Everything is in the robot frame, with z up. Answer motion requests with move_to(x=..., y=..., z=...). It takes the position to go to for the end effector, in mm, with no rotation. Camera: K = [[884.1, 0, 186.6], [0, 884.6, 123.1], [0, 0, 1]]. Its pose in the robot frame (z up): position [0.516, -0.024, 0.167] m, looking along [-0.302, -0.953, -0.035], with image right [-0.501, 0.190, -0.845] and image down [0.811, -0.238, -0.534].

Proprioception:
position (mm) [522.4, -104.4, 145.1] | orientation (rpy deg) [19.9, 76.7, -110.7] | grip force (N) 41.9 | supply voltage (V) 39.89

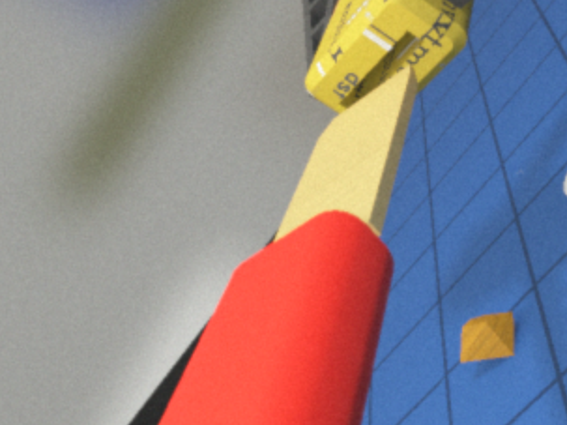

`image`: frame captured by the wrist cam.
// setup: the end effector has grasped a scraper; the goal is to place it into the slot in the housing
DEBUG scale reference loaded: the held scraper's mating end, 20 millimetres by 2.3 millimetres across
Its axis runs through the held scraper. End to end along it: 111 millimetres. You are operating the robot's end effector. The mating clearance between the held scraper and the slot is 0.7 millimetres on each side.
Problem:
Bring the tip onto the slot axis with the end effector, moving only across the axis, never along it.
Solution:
move_to(x=522.4, y=-104.3, z=145.1)

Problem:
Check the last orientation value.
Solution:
[19.9, 76.7, -110.7]
